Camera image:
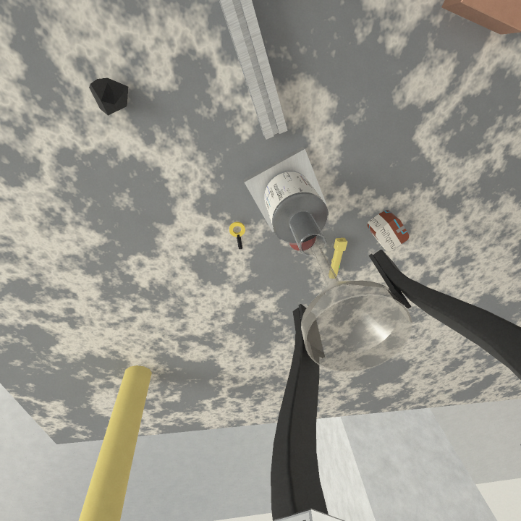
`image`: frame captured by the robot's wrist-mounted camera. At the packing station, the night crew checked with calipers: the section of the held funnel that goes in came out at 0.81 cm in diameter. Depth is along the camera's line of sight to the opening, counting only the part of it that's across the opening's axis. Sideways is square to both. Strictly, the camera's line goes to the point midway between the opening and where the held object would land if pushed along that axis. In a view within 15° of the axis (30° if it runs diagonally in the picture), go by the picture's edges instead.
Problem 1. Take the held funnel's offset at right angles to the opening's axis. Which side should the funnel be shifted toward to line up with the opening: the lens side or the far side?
the lens side
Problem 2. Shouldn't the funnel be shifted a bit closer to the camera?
Yes
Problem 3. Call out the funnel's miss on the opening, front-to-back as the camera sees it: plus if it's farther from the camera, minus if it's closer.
+2.9 mm
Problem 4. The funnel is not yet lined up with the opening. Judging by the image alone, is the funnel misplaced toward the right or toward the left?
Toward the right
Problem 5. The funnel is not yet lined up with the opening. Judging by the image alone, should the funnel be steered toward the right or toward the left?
Toward the left
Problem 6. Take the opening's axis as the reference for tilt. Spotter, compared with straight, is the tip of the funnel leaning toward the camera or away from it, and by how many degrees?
Away from the camera, 7.4°
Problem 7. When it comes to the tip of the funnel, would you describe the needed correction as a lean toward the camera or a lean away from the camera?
Toward
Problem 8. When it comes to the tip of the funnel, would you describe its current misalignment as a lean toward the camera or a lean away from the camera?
Away
